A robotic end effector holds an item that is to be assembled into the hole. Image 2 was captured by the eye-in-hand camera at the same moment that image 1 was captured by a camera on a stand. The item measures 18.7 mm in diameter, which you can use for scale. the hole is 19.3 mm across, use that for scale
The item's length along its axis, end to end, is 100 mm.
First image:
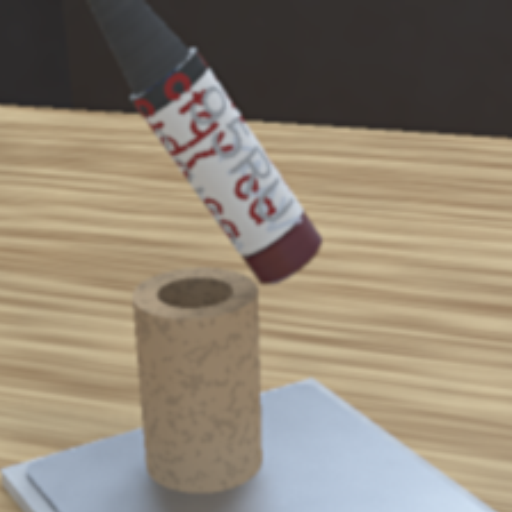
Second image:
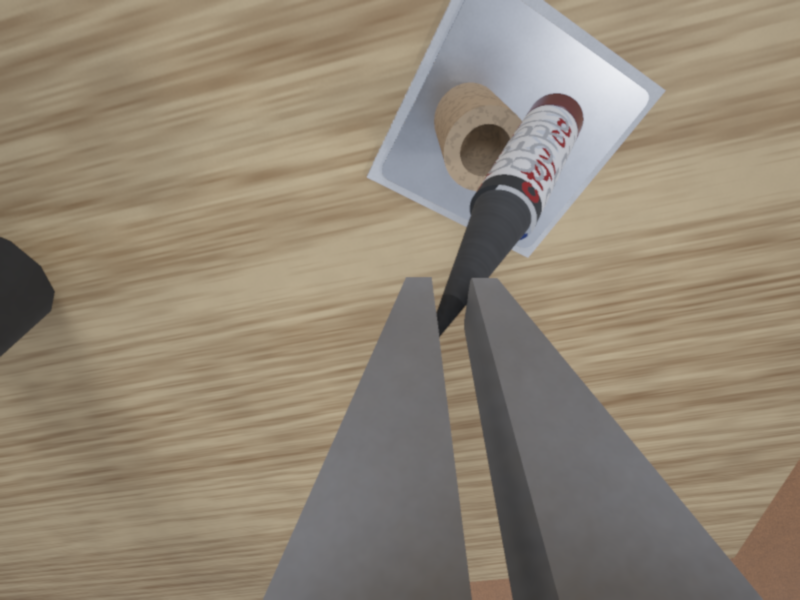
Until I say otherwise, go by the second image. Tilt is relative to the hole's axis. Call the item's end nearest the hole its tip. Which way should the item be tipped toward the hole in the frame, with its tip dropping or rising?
dropping
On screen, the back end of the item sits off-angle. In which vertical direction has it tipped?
Down
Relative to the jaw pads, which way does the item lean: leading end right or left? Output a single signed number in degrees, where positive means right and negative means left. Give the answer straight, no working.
28
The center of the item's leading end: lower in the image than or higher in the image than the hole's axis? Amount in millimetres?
Higher, 12.5 mm
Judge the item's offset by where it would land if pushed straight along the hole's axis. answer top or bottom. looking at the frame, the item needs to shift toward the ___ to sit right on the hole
bottom
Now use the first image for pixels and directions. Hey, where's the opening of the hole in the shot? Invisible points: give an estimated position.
(195, 292)
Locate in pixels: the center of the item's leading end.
(292, 263)
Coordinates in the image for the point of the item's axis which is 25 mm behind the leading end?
(235, 180)
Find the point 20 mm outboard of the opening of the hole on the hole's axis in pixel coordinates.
(190, 215)
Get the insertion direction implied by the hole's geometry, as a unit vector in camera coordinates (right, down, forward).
[0.06, 0.83, 0.56]
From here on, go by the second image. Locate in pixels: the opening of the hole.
(485, 151)
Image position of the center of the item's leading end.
(555, 119)
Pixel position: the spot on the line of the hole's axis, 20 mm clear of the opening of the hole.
(496, 168)
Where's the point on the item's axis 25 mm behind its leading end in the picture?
(534, 157)
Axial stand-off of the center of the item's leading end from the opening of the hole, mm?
7.2 mm
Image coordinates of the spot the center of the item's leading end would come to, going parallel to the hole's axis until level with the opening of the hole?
(548, 115)
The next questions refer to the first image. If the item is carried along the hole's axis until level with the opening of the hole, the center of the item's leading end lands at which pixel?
(292, 290)
